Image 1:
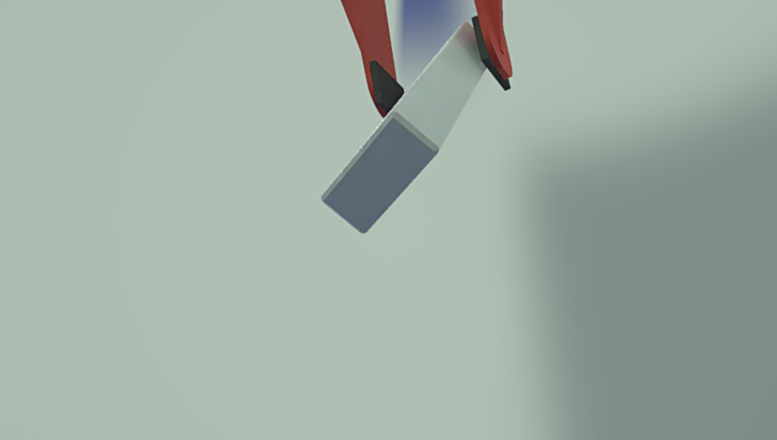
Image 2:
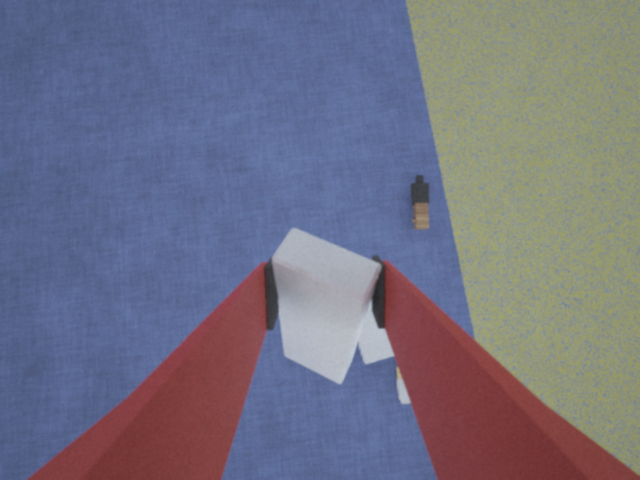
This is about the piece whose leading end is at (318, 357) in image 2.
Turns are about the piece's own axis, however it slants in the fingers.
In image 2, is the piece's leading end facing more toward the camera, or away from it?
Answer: Away

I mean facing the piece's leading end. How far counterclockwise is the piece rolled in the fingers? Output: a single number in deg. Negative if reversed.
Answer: 27
